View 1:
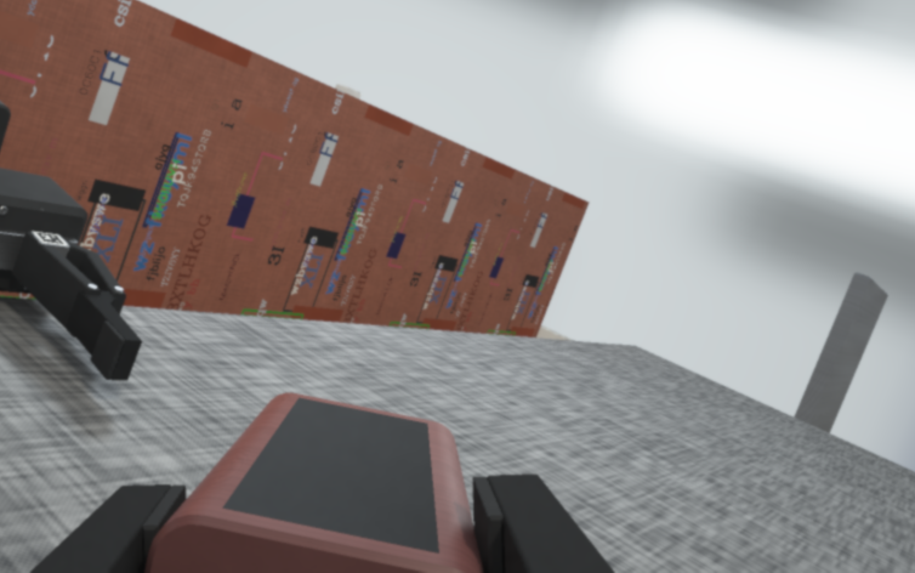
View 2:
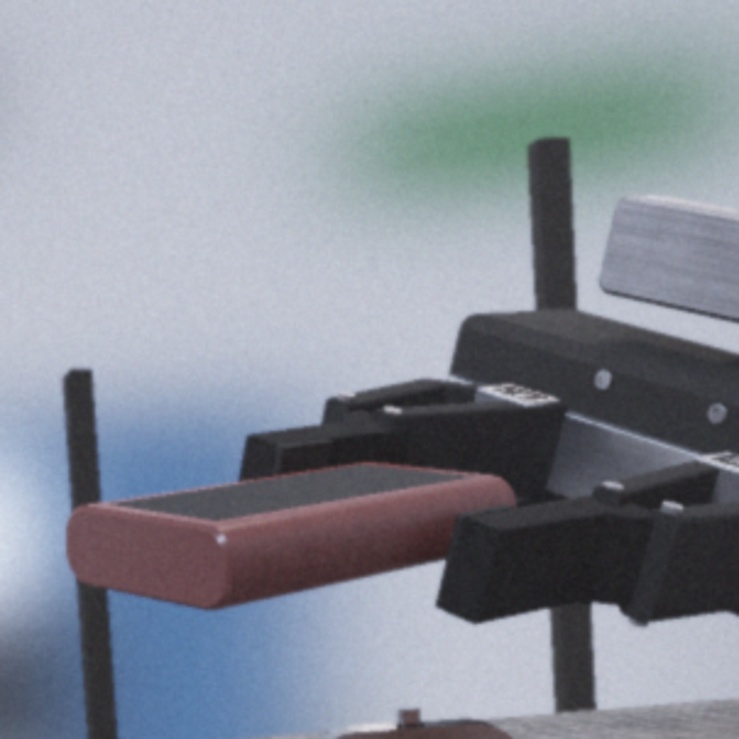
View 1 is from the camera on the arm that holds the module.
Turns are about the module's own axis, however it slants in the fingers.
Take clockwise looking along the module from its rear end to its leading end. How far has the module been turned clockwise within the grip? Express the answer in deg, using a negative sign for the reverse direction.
12
